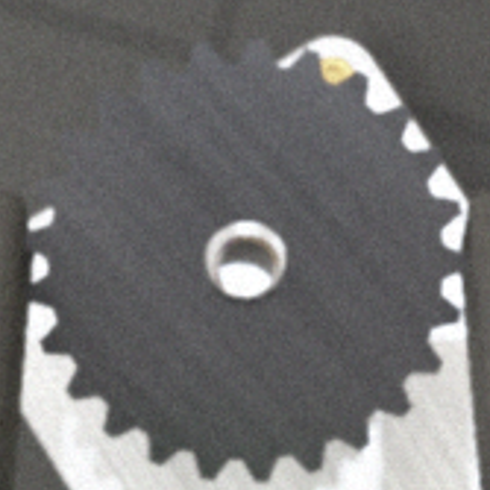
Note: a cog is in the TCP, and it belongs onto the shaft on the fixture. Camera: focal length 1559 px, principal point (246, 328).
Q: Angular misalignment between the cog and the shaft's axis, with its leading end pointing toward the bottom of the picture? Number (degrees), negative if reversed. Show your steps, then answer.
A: Leading end at (245, 257)
10 mm back along its center line: (245, 267)
If it were straight, that would be at (244, 239)
The difference has a component of 27.2 px toward the bottom of the picture
At about 13.05 px/mm, that's 27.2 / 13.05 = 2.1 mm
Its upper end leans asin(2.1 / 10) = 12° that way, so its leading end points toward the top of the picture
Answer: -12

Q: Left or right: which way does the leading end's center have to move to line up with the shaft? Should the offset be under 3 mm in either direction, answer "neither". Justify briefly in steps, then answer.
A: Leading end at (245, 257), shaft at (246, 266)
Gap along the axis ≈ 5.8 mm
Pushed straight on, it lands at (246, 267)
Its miss has a component of 0.1 px left
Scale that way ≈ 11.62 px/mm
Offset = 0.1 / 11.62 = 0.0 mm
Answer: neither

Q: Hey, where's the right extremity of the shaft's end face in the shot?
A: (272, 266)

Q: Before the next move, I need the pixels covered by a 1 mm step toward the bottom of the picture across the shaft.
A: 11.5

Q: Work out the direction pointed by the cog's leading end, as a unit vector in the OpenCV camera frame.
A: [0.00, -0.12, 0.99]

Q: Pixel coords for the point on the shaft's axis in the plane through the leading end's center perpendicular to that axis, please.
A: (245, 257)
